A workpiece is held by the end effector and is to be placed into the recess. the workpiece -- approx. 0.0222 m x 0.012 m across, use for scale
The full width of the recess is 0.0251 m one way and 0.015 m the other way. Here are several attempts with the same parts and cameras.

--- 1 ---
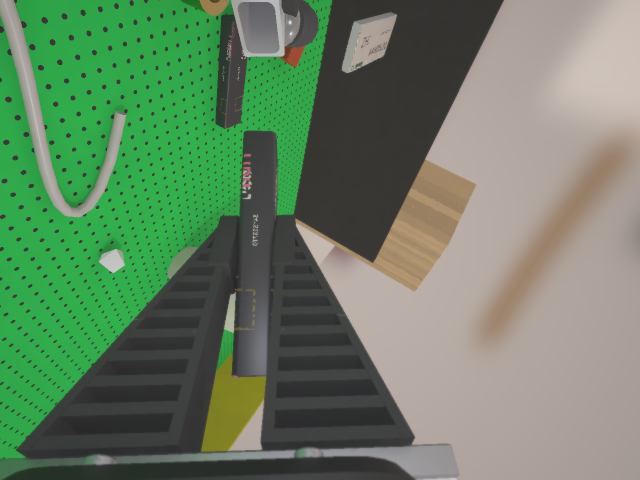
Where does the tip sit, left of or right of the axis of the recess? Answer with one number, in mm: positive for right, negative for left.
2

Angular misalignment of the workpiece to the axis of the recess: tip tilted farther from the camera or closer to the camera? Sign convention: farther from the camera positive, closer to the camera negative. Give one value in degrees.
0

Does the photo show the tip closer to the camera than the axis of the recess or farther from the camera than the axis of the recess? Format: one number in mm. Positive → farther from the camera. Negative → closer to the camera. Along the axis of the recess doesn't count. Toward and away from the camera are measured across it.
4

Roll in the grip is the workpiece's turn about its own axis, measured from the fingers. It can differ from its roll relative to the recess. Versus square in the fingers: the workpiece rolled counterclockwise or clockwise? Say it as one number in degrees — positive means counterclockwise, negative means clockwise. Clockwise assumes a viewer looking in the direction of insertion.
-3

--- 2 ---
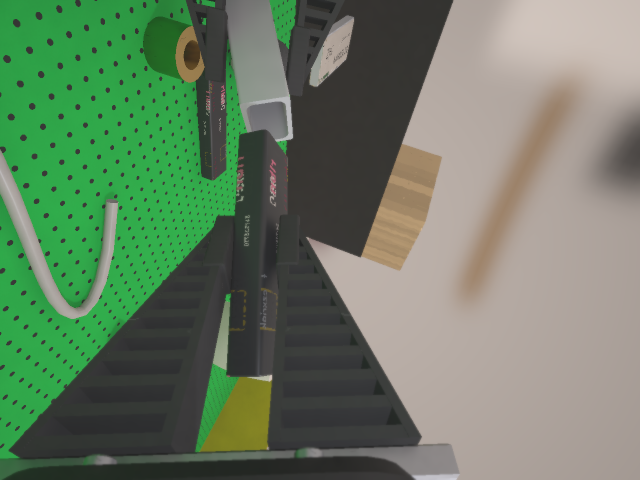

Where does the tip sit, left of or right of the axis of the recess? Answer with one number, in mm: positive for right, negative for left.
-3

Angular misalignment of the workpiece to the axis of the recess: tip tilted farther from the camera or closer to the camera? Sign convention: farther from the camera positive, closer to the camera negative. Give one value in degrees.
2

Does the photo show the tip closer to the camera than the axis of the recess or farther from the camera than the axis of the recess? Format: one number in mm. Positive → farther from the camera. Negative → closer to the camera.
0

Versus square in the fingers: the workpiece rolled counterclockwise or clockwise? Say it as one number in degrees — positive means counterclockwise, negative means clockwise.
18

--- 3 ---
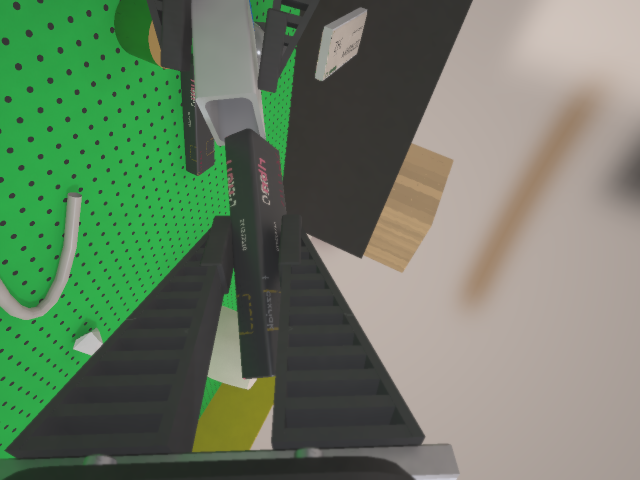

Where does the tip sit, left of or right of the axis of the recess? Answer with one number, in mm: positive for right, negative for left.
6

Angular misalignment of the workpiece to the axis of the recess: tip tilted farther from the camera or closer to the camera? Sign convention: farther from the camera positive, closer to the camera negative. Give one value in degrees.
0

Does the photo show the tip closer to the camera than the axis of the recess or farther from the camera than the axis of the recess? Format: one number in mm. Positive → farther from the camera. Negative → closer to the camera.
15

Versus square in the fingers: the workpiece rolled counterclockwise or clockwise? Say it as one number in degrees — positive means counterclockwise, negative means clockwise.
26

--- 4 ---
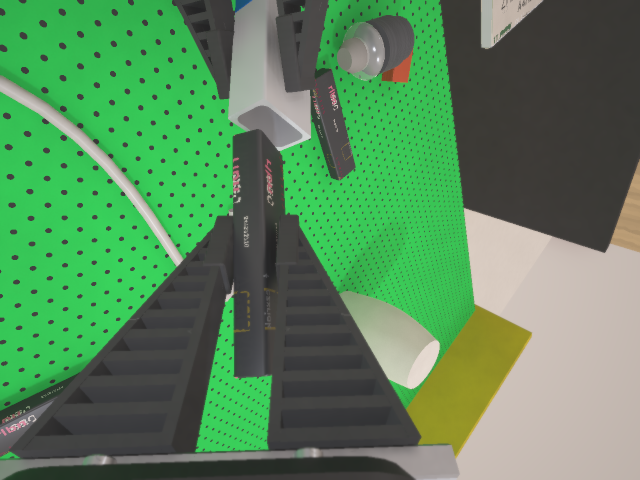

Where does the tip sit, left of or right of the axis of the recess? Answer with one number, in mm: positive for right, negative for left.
-5

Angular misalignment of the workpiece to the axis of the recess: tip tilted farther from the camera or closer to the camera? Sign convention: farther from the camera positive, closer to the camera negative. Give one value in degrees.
0

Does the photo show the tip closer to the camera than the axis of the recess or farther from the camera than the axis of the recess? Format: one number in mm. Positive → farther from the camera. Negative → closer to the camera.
4

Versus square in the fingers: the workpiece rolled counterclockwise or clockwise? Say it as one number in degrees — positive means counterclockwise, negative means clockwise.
18

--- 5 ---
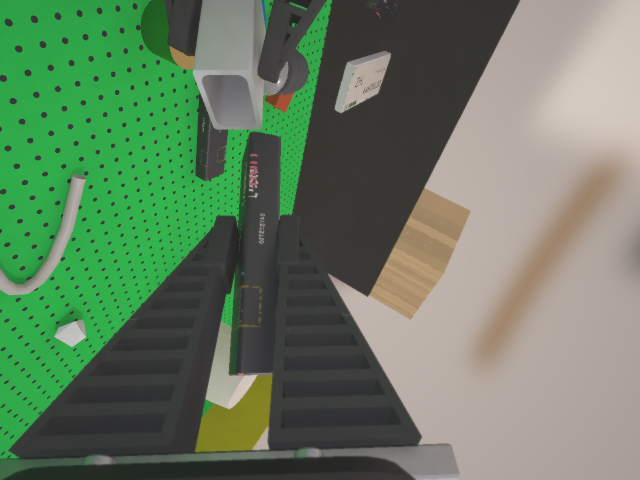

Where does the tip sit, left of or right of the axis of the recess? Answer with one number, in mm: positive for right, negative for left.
12

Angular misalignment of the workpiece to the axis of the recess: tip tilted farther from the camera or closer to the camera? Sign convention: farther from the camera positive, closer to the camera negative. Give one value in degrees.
0

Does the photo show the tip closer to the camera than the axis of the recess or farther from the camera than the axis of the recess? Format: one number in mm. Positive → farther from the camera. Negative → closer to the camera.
17

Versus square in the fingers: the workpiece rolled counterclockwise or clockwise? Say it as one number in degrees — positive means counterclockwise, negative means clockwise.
-18

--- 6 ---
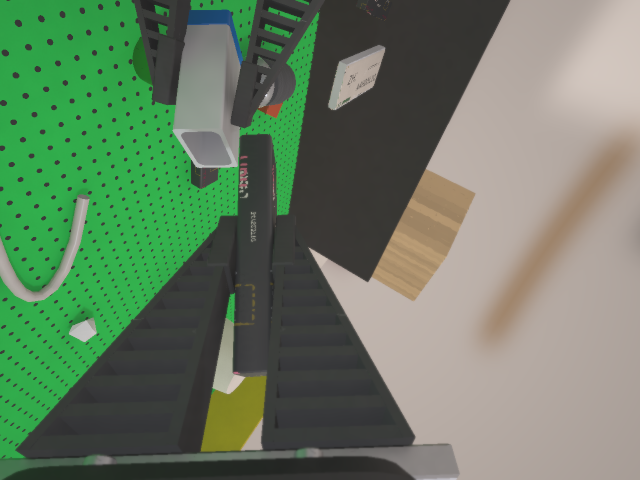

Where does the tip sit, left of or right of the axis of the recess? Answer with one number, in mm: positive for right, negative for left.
20

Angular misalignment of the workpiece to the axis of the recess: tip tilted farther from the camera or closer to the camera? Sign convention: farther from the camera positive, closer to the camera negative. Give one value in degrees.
6

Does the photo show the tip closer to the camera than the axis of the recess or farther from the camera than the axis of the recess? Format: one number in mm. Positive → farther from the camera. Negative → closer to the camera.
-8

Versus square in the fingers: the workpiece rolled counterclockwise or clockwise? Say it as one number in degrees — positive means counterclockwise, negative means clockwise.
0

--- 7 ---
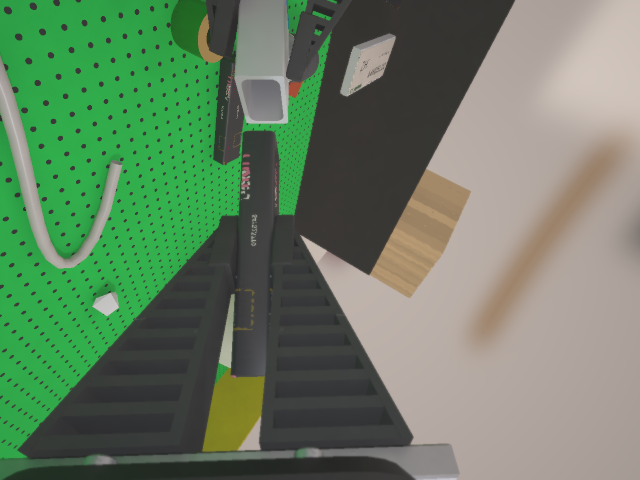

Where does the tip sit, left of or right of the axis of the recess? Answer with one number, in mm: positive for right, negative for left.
0

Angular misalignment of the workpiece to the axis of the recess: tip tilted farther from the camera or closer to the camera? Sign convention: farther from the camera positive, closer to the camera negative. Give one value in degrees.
0

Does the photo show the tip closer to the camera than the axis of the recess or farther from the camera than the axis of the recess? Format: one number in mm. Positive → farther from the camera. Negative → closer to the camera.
0

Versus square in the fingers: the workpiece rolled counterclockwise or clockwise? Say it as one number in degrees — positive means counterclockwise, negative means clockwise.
0

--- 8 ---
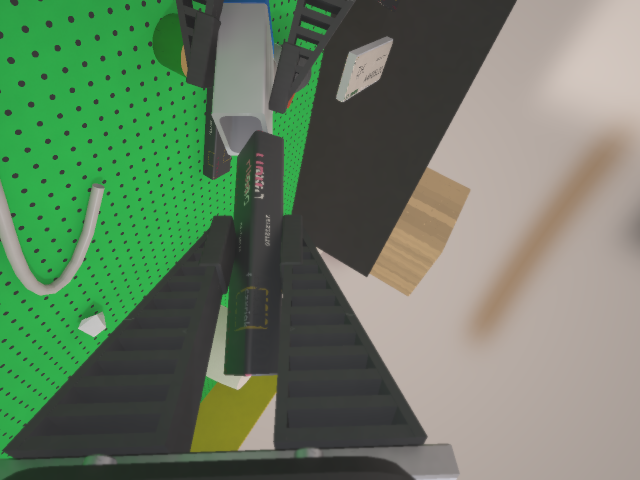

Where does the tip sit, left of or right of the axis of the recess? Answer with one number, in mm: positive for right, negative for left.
6

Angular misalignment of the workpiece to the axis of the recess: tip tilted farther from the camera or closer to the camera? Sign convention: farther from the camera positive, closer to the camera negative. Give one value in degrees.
2

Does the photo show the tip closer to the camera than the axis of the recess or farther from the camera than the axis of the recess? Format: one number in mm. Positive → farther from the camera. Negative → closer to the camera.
2

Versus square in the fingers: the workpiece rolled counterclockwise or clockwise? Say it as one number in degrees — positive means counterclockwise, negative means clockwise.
-29
